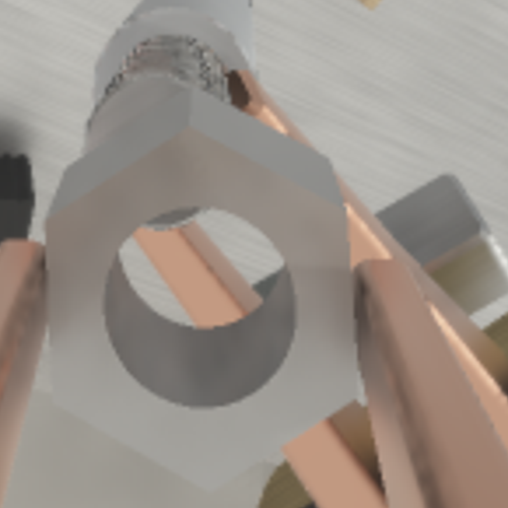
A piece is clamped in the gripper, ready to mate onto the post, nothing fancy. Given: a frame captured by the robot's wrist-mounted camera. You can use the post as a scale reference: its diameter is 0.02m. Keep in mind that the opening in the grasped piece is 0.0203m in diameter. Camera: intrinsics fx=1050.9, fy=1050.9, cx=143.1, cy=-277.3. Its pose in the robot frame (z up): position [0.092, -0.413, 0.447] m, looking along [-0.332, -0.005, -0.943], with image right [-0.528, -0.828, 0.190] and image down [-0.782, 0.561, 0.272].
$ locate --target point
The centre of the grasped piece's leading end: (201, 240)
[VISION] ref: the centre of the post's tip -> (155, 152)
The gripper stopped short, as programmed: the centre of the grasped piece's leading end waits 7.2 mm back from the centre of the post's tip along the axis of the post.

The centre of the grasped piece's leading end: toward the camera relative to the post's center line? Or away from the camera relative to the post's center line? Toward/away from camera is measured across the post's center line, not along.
away
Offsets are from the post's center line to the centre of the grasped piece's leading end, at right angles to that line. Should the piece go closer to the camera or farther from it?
Closer
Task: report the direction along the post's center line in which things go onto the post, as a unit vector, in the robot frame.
[-0.49, 0.00, -0.87]
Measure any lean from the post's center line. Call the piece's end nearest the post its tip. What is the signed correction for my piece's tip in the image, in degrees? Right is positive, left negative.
2°
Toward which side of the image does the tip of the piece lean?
Left
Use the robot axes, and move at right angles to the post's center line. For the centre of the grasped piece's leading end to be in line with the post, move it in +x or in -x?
+x
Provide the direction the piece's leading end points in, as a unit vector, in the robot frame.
[-0.43, -0.02, -0.90]
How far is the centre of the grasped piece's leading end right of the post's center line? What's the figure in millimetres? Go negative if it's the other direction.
7.7
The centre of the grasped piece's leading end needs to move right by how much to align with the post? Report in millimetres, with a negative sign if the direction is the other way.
-7.7
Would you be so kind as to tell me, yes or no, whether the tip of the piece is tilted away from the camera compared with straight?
No
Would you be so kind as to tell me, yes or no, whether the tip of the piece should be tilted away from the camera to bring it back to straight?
Yes
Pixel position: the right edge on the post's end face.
(224, 169)
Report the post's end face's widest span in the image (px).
147 px
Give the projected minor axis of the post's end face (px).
138 px
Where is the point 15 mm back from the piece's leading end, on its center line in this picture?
(199, 298)
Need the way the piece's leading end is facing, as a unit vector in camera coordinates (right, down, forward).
[0.07, 0.08, 0.99]
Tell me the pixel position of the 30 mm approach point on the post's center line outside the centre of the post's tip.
(131, 228)
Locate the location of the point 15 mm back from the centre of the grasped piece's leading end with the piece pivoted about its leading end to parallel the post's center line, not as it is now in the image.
(196, 287)
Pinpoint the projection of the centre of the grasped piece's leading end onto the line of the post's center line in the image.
(151, 167)
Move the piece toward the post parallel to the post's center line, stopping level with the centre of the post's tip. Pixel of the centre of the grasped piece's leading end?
(203, 221)
